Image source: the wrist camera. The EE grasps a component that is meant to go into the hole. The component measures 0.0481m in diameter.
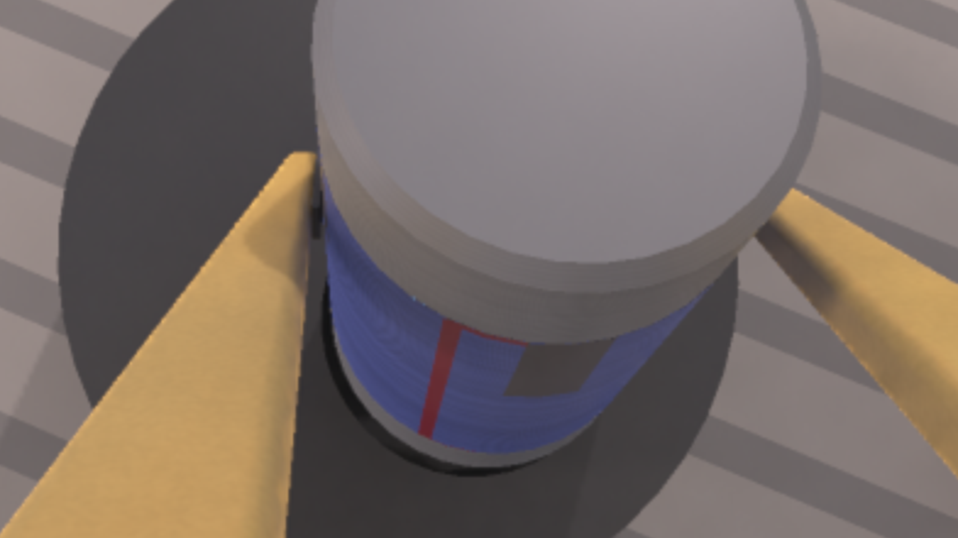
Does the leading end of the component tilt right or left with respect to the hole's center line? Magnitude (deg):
4° right
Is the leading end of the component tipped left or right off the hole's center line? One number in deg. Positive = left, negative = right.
-4
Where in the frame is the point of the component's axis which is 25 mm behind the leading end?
(493, 269)
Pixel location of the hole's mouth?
(468, 318)
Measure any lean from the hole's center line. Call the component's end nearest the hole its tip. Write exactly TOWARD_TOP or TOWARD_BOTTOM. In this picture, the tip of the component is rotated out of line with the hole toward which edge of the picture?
TOWARD_BOTTOM
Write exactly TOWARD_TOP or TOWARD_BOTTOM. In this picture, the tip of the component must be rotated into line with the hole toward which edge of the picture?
TOWARD_TOP
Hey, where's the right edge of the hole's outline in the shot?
(614, 319)
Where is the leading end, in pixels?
(479, 314)
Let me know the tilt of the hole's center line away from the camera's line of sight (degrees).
10
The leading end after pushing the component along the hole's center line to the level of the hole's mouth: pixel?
(473, 317)
